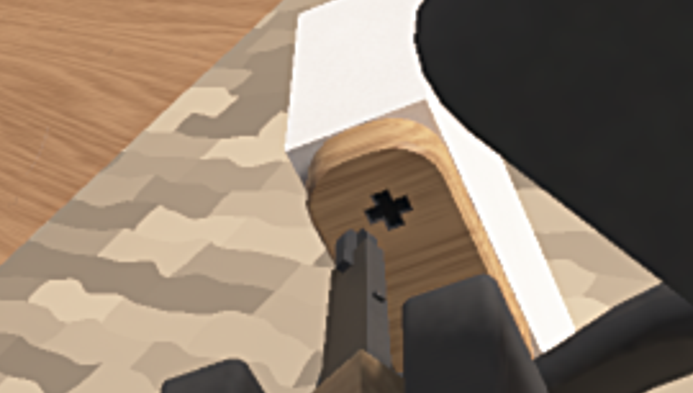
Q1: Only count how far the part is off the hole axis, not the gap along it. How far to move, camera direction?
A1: 8.0 mm away from the camera.
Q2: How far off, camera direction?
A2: 8.0 mm too close to the camera.
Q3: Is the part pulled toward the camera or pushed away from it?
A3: pulled
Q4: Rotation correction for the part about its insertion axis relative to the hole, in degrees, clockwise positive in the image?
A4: +25
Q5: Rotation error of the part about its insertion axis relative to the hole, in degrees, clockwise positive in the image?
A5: -25
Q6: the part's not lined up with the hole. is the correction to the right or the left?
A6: to the right
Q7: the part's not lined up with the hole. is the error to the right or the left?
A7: to the left
